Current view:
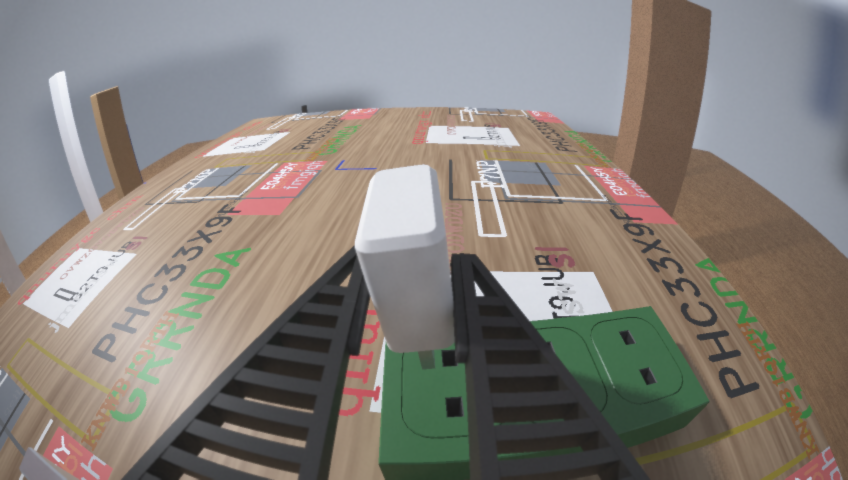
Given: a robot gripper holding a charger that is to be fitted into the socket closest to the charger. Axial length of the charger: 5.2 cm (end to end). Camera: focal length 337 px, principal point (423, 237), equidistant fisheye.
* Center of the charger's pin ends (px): (427, 334)
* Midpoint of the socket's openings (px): (451, 381)
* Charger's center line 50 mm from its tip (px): (401, 202)
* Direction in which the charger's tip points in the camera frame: [0.13, 0.81, 0.57]
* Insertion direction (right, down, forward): [0.02, 0.84, 0.54]
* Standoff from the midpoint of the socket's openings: 20.8 mm
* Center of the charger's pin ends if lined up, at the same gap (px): (454, 346)
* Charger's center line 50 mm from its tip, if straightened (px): (424, 196)
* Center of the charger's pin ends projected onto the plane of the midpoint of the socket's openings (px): (427, 369)
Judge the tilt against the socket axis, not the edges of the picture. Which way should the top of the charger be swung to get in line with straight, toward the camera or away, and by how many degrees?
Away from the camera, 3°
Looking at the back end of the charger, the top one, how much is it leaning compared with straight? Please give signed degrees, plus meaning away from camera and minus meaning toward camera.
-3°
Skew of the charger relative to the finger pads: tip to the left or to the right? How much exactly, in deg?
Right, 12 degrees
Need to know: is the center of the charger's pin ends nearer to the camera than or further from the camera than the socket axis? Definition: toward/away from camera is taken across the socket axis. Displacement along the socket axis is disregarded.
Further
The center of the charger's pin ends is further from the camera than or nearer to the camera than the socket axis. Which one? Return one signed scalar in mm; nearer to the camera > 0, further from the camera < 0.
-5.0
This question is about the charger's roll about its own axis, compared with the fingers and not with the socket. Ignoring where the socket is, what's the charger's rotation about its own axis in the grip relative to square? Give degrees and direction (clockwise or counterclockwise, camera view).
3° counterclockwise
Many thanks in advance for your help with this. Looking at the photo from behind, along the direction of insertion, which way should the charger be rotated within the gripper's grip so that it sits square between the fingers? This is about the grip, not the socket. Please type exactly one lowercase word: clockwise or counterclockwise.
clockwise
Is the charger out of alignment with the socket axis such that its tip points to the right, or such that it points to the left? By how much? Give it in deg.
Right, 6 degrees
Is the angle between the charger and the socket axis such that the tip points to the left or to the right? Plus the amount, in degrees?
Right, 6 degrees
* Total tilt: 7 degrees
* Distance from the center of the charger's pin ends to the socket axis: 10.3 mm
